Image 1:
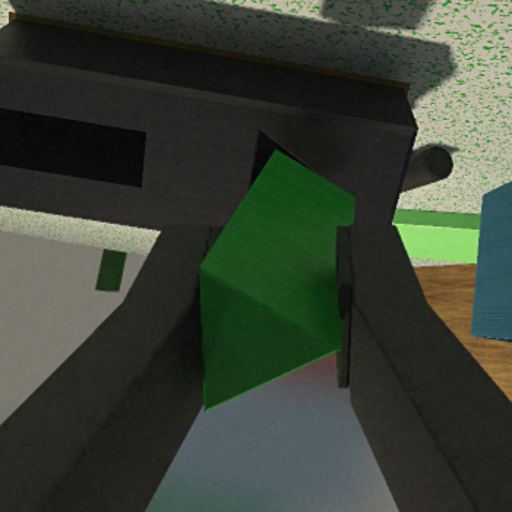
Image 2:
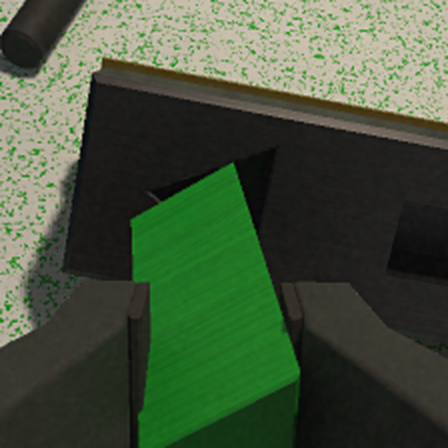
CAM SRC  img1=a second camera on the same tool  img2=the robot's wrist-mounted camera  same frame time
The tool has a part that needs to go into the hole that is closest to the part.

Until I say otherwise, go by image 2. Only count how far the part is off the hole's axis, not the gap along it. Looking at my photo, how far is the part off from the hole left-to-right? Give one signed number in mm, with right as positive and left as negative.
-5.3 mm
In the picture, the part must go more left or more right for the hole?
More right
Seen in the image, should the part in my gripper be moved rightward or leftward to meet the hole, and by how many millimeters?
Rightward, 5.3 mm
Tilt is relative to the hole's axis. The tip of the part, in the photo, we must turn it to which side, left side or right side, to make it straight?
right
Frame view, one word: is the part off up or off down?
down
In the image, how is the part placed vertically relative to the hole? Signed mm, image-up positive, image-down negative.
-0.7 mm
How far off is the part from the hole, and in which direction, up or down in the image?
0.7 mm down
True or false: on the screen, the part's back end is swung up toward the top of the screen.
False
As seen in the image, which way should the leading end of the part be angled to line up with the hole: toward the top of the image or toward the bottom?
bottom
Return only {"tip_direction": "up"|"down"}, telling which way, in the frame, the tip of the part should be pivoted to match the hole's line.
{"tip_direction": "down"}
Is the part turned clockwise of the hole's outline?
No.
